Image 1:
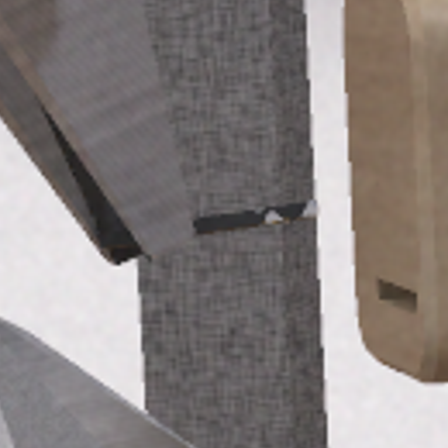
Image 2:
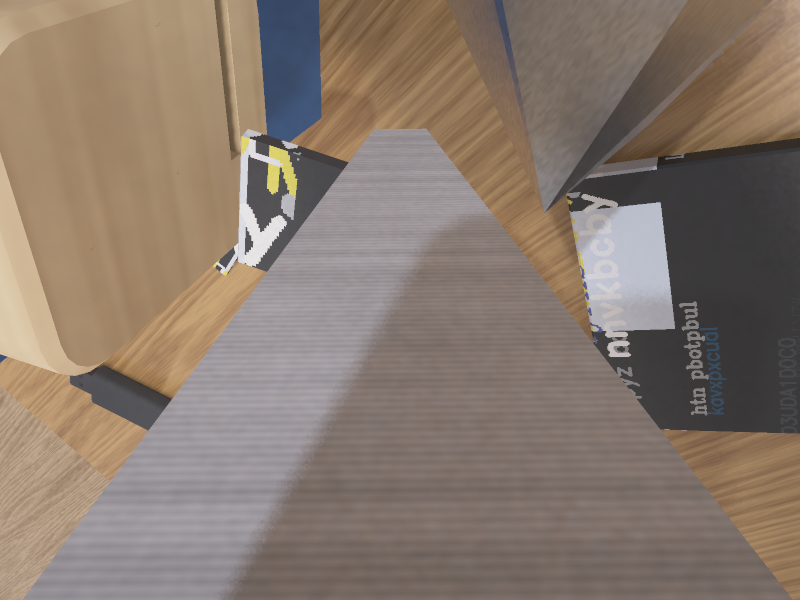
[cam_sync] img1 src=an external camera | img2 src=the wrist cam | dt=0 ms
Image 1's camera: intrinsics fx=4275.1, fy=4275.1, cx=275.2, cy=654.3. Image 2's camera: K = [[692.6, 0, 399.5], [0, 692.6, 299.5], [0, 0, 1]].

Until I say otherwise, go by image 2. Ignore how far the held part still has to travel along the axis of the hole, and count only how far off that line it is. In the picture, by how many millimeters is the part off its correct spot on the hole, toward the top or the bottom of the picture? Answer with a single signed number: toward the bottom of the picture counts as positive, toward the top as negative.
+17.2 mm
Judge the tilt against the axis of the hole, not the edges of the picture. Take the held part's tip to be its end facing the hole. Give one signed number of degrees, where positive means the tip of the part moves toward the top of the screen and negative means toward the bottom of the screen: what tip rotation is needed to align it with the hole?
-7
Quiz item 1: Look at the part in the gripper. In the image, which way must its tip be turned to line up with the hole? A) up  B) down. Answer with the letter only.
B
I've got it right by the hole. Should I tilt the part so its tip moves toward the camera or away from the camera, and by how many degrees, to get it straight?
Tip away from the camera, 10°
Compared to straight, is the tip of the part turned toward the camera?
Yes
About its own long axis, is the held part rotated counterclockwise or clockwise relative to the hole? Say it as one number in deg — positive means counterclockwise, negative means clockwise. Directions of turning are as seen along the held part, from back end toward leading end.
6
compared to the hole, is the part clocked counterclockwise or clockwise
counterclockwise
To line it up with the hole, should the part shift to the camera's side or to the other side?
the other side
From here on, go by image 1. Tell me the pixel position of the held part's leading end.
(317, 208)
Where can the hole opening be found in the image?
(397, 296)
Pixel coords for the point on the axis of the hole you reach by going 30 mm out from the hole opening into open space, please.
(193, 311)
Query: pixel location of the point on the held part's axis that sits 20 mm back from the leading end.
(182, 229)
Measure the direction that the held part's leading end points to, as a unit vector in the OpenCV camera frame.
[0.99, -0.15, -0.01]
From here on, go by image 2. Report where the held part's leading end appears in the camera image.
(241, 199)
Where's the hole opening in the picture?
(229, 82)
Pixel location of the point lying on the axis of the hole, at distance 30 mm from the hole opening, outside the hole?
(406, 114)
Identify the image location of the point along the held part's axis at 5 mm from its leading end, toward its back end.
(272, 210)
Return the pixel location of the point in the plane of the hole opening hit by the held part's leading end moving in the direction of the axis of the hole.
(194, 189)
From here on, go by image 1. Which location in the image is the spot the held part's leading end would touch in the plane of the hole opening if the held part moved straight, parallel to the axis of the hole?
(373, 204)
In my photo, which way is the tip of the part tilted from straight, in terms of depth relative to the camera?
Toward the camera
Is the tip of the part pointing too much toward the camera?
Yes
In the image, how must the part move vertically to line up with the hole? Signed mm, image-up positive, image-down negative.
-13.6 mm
